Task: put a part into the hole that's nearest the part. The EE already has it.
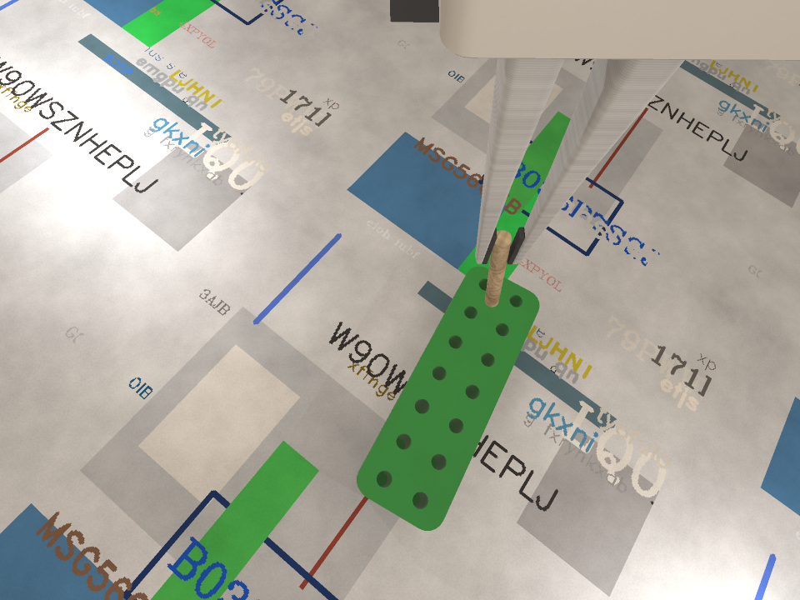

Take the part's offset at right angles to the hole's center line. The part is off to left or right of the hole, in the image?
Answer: Right
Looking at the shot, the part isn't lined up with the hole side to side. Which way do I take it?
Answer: Left
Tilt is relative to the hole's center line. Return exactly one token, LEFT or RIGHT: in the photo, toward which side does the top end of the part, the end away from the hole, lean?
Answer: LEFT
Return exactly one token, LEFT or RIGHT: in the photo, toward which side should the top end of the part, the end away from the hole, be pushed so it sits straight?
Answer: RIGHT
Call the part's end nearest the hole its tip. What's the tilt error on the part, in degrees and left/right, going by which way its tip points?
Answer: 12.9° right
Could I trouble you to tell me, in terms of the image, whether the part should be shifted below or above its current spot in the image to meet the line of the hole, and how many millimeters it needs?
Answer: Above, 6.4 mm
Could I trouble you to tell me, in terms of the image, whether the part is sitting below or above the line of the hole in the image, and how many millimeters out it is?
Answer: Below, 6.4 mm
